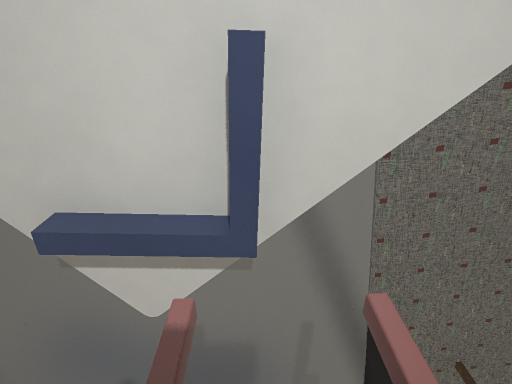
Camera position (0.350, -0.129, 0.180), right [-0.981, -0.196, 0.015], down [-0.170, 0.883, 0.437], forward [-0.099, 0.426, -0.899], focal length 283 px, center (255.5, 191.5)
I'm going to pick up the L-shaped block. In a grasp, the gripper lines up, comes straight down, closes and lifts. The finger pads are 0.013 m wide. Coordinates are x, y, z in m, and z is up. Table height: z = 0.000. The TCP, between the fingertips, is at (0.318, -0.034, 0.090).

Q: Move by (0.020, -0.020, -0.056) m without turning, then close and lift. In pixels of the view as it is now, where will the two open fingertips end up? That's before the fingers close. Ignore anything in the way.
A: (182, 201) and (309, 198)

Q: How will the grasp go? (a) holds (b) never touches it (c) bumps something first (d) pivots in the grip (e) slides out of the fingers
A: b

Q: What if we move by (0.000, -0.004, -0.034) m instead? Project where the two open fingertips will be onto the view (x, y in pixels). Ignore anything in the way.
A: (207, 252) and (344, 248)

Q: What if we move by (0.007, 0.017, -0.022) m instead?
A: (186, 296) and (325, 292)
